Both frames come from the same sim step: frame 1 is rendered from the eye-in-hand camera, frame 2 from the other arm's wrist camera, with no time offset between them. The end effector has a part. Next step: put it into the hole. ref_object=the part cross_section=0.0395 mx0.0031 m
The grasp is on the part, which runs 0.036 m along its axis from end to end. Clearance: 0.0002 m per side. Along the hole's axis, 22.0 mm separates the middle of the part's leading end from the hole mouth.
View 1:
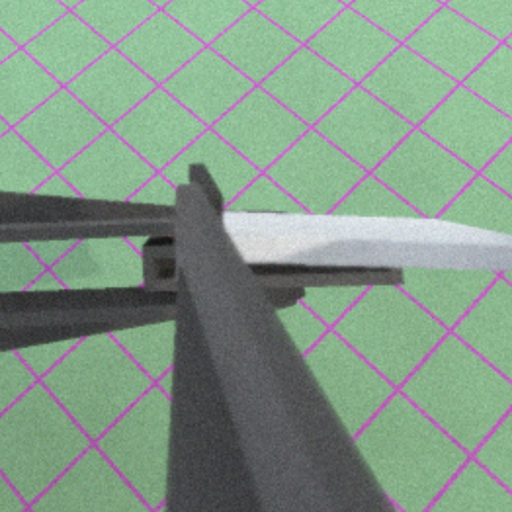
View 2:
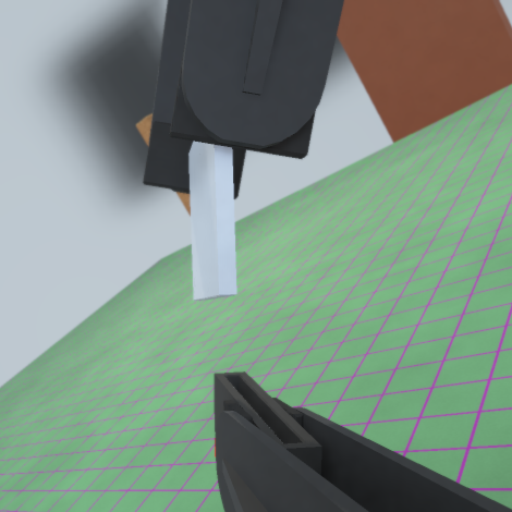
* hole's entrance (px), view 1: (270,265)
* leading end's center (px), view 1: (307,224)
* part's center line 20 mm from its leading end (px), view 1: (348,238)
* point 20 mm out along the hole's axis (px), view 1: (276,281)
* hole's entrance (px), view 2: (257,403)
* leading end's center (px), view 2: (211,298)
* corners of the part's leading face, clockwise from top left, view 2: (193,300), (219,296), (236,295), (206,300)
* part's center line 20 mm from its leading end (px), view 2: (208,203)
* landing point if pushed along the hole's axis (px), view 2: (212,397)
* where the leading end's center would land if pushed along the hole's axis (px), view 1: (296,214)

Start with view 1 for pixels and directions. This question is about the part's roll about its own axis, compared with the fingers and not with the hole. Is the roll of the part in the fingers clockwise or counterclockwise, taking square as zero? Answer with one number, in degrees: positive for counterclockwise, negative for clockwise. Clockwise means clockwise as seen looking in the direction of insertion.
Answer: -5.1

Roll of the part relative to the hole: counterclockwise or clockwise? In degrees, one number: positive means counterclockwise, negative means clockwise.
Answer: -4.9

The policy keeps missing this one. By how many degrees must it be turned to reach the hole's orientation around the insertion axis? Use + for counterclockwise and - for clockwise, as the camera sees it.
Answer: 4.9°

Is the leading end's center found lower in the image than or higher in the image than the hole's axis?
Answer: higher

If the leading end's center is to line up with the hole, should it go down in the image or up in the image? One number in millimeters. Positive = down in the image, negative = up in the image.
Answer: 8.6

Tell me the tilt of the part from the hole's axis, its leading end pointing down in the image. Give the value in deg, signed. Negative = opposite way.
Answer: -0.5

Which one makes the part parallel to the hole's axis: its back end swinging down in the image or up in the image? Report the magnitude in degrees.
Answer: 0.5 degrees up

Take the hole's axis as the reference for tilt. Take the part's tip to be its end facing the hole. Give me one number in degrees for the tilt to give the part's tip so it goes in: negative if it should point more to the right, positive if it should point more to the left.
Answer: -10.7°

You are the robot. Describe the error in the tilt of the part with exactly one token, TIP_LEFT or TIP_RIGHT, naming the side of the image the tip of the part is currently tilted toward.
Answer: TIP_LEFT

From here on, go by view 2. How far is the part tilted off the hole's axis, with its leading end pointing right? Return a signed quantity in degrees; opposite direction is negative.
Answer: 1.9
